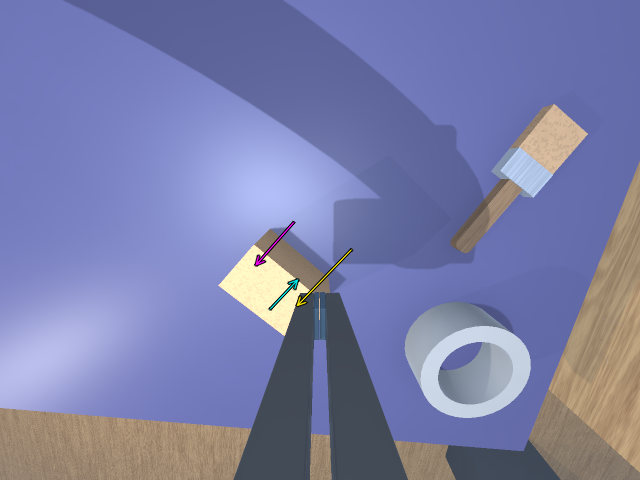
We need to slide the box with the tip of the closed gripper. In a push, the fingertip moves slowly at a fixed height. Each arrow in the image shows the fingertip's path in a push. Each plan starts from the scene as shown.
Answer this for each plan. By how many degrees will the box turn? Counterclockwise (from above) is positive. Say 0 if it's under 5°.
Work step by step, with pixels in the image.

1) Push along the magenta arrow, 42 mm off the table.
Center of mass: (281, 281)
Path: (293, 222) to (256, 264)
Looking along the push, its line passes 30 mm right of the center of mass.
Pushing on the right turns it counterclockwise.
Answer: 33

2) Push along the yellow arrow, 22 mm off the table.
Center of mass: (281, 281)
Path: (351, 249) to (297, 305)
Looking along the push, its line passes 32 mm left of the center of mass.
Pushing on the left turns it clockwise.
Answer: -48
